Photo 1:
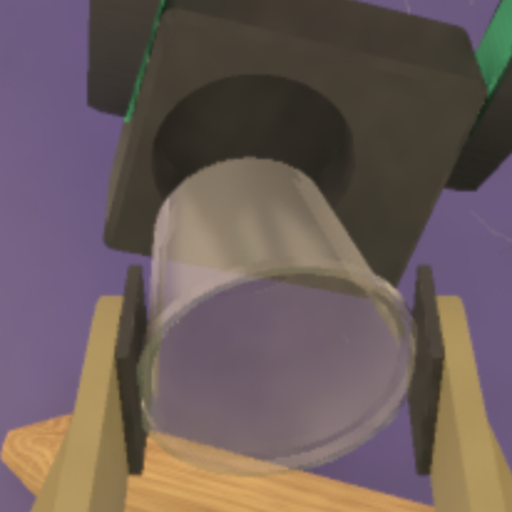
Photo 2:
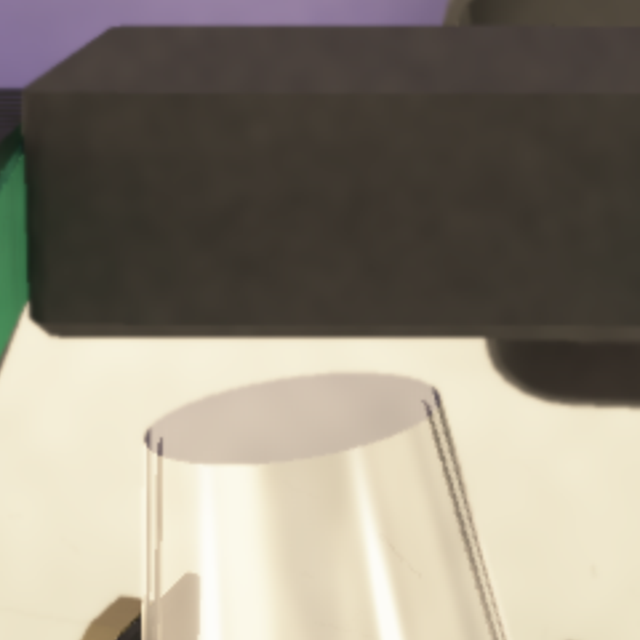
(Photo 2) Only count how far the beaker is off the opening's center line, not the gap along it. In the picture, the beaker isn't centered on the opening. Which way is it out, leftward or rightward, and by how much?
Leftward, 1.3 mm
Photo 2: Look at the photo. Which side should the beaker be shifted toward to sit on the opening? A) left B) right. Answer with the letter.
B
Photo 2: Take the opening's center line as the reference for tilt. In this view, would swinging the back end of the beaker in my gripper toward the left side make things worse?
No
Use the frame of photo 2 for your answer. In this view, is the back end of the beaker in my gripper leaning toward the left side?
No
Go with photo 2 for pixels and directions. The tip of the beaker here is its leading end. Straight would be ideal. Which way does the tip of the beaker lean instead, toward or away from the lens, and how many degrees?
Away from the lens, 2°
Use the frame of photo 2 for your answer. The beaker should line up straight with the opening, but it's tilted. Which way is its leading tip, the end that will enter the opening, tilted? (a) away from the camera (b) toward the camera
a
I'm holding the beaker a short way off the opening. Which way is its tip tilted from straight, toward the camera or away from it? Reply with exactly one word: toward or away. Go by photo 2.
away
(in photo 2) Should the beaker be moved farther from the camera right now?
No
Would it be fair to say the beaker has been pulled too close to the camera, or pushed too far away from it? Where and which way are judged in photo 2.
pushed
